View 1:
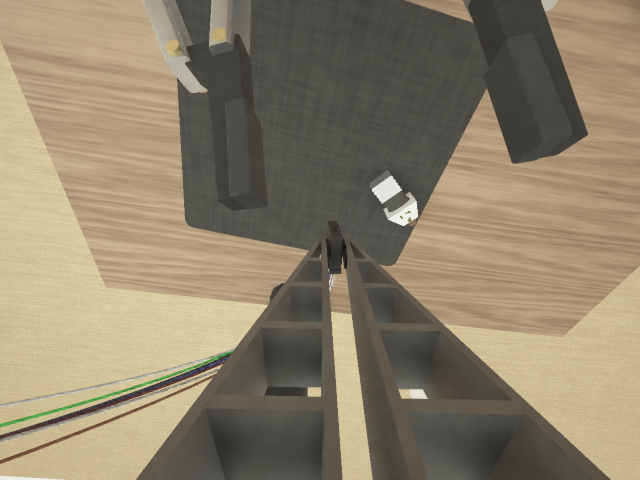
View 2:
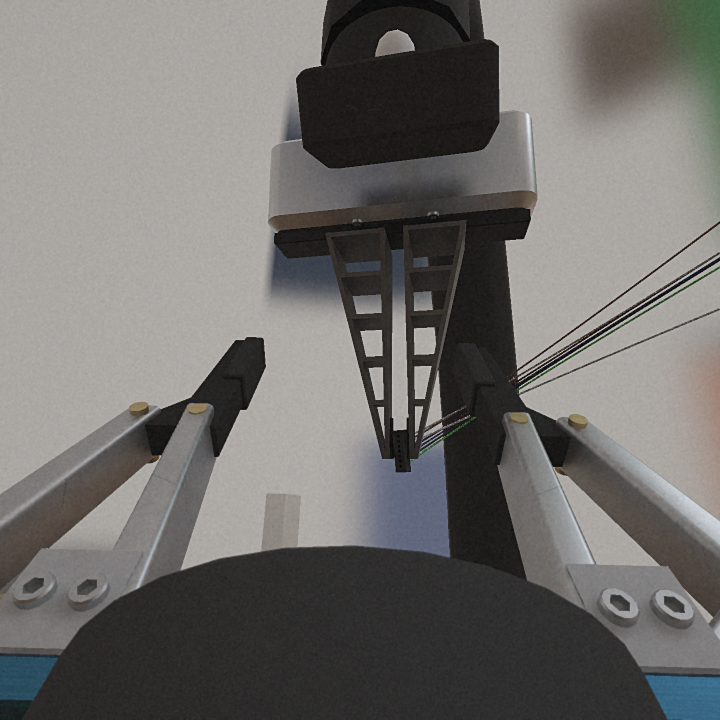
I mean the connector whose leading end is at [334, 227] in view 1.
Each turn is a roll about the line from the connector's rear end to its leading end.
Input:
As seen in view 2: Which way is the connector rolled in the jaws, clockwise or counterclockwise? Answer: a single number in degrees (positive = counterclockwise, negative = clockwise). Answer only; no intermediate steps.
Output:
4

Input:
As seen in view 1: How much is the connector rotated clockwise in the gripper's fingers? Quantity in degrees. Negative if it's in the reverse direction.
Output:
-4

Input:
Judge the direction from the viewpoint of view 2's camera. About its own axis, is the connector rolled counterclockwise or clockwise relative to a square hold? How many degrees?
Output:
Counterclockwise, 4°

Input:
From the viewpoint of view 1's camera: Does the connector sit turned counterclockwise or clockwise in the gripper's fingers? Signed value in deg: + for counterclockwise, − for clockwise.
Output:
4
